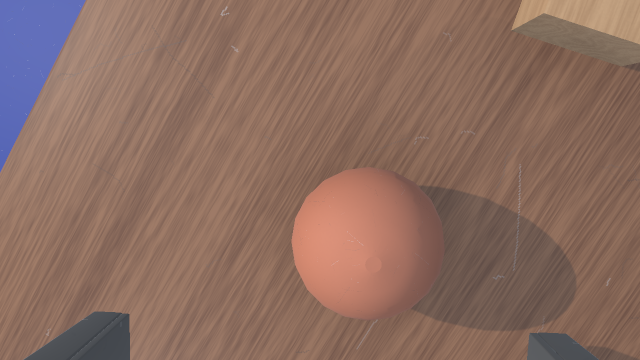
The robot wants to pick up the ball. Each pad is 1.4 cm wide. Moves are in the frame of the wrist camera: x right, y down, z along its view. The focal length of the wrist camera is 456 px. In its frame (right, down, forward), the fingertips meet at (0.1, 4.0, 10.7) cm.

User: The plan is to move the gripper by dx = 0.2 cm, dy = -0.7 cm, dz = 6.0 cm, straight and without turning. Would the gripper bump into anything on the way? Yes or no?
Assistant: No

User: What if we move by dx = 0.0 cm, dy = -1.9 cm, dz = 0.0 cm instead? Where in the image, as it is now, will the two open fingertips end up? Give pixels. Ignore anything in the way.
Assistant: (130, 262) and (525, 280)

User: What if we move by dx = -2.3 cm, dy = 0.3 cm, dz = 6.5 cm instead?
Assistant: (141, 287) and (386, 298)

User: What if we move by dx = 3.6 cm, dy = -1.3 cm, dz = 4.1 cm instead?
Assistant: (292, 257) and (580, 270)

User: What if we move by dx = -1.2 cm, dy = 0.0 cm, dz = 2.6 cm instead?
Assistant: (127, 310) and (444, 324)

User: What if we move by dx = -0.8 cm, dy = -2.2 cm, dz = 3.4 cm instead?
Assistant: (151, 230) and (450, 243)
